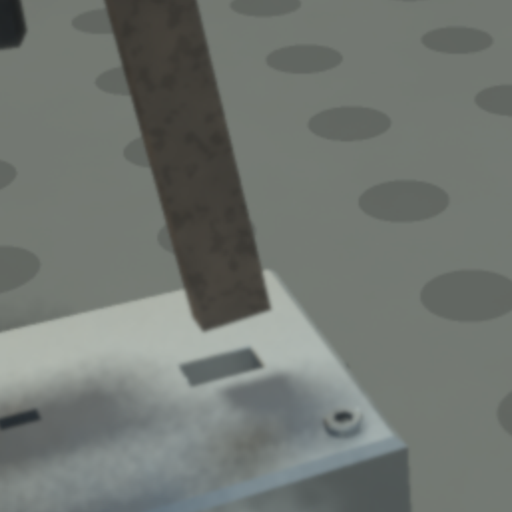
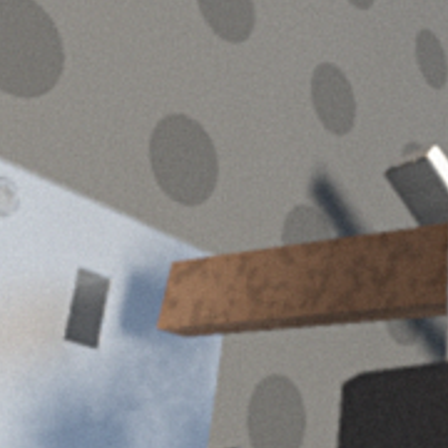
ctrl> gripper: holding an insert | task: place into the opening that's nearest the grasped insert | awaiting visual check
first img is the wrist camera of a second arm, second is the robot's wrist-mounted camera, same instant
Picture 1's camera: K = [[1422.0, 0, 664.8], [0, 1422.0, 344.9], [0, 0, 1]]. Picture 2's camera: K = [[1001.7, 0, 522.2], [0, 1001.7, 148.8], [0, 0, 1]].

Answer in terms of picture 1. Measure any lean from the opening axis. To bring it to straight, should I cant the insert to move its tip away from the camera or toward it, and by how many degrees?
Tip away from the camera, 3°

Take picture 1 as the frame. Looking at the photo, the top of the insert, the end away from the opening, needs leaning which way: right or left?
right

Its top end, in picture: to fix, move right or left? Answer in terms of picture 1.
right

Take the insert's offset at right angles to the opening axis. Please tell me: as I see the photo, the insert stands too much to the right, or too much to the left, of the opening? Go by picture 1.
Too much to the right

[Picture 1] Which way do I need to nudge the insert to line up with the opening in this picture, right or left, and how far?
Left, 2 mm

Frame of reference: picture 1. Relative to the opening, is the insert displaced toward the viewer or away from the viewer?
Toward the viewer

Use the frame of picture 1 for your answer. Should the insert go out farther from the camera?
Yes

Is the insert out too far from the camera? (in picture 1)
No
